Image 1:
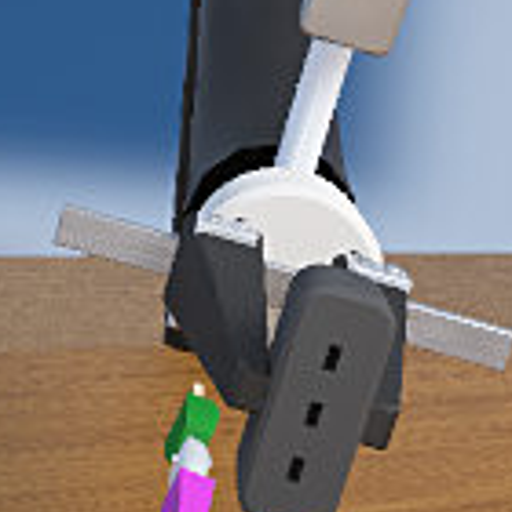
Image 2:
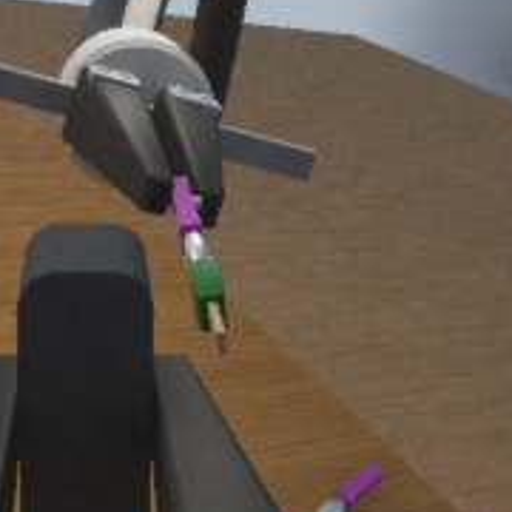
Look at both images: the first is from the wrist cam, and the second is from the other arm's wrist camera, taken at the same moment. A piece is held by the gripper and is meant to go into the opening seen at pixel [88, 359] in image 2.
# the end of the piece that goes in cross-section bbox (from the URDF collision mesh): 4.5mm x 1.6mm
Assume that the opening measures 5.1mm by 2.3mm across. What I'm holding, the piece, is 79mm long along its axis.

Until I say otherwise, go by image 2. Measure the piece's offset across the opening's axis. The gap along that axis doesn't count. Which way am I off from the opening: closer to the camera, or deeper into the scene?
Deeper into the scene.

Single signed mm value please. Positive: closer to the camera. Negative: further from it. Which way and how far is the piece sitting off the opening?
-4

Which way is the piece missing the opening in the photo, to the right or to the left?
It's missing it to the right.
